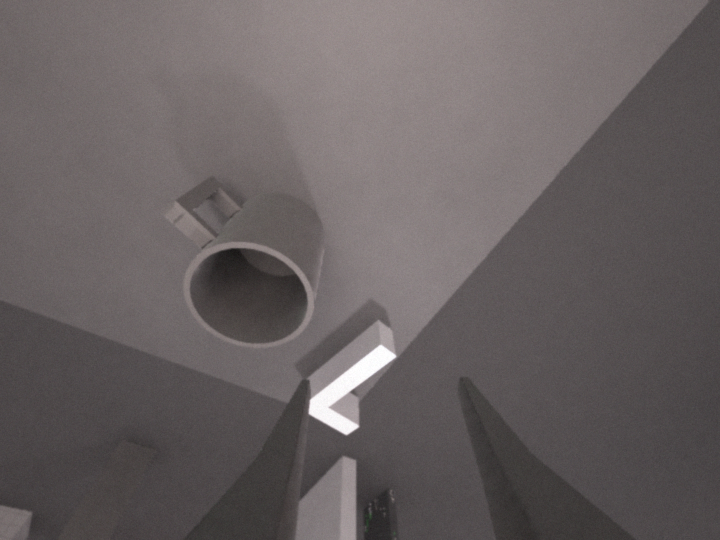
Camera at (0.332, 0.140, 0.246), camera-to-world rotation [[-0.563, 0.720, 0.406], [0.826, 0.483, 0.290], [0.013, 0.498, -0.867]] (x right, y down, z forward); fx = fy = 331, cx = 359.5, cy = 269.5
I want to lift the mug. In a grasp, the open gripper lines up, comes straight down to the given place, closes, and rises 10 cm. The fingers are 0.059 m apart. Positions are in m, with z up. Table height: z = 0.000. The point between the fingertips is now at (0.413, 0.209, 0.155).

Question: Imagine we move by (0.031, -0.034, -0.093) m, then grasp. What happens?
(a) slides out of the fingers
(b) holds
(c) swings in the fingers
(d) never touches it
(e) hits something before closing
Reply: b

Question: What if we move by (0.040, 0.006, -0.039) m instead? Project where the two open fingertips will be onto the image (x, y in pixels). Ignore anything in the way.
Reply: (291, 375) and (398, 373)

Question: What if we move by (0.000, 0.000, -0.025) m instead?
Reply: (316, 343) and (444, 341)

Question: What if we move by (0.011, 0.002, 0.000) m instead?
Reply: (302, 403) and (445, 401)

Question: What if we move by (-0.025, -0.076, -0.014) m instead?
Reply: (156, 224) and (330, 221)

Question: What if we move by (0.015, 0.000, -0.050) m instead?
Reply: (307, 329) and (414, 327)

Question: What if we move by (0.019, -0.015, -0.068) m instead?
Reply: (284, 301) and (385, 299)

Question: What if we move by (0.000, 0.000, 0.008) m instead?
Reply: (307, 404) and (464, 401)
